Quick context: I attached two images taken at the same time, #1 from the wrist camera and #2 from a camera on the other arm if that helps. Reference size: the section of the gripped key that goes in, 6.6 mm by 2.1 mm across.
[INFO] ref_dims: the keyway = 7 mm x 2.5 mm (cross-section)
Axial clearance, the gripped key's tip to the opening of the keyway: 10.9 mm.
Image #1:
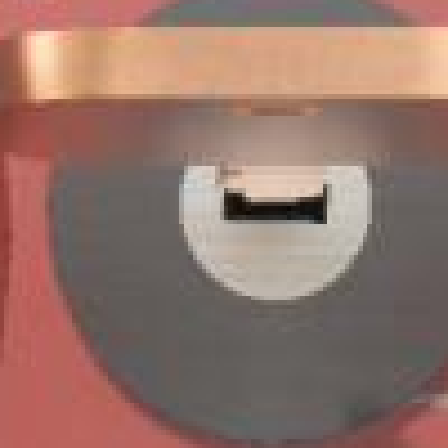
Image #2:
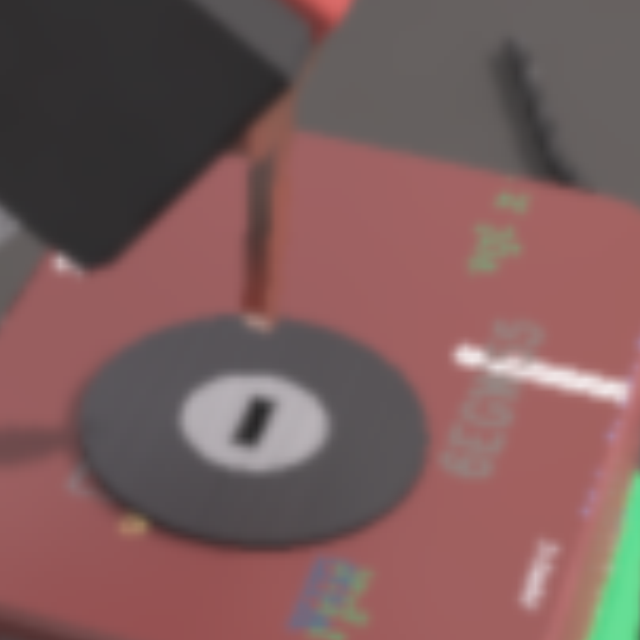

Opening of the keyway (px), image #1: [275, 202]
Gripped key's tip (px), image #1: [266, 183]
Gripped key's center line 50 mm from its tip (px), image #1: [274, 63]
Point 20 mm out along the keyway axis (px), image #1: [276, 165]
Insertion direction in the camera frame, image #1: [-0.02, 0.32, 0.95]
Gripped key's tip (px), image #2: [262, 320]
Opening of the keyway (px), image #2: [254, 421]
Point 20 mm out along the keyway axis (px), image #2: [267, 238]
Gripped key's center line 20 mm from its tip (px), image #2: [274, 124]
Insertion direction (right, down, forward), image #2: [0.00, 0.74, 0.67]
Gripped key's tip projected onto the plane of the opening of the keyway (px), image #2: [255, 417]
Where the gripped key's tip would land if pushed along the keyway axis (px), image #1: [266, 202]
